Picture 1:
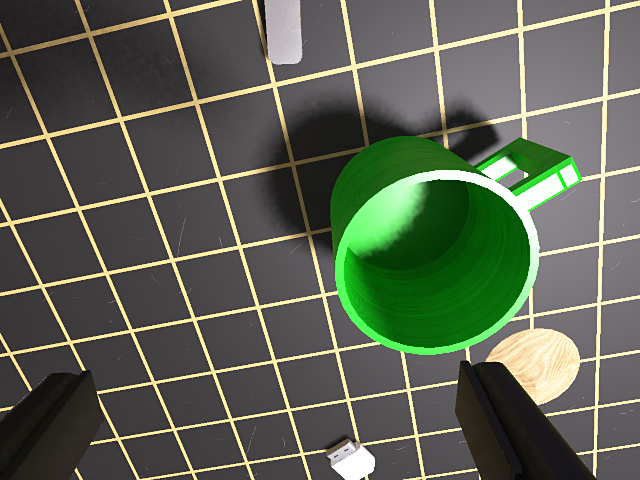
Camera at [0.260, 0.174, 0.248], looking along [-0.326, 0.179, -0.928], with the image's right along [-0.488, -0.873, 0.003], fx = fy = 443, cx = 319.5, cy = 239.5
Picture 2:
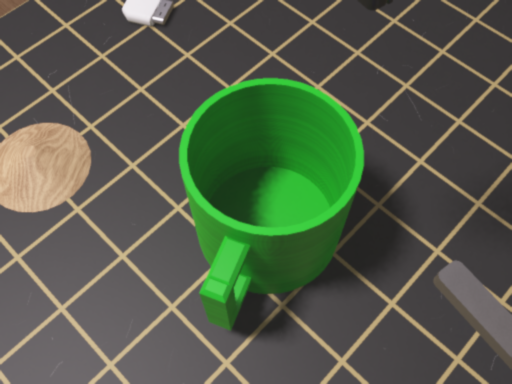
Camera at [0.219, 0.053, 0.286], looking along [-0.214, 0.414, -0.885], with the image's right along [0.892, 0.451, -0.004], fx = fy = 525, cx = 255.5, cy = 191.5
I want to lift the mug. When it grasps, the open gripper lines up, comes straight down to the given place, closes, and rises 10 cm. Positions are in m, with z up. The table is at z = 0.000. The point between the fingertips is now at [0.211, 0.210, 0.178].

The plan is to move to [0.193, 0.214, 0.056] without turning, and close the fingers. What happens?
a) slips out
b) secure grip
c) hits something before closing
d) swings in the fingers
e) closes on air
b

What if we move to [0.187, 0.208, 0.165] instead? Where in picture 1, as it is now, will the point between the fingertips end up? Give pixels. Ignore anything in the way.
[340, 421]

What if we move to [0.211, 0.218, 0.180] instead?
[242, 412]

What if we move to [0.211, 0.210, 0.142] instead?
[289, 299]

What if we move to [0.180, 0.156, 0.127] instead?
[496, 278]

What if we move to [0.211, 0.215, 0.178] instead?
[258, 398]

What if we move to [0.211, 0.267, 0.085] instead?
[180, 290]

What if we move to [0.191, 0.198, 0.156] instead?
[368, 366]
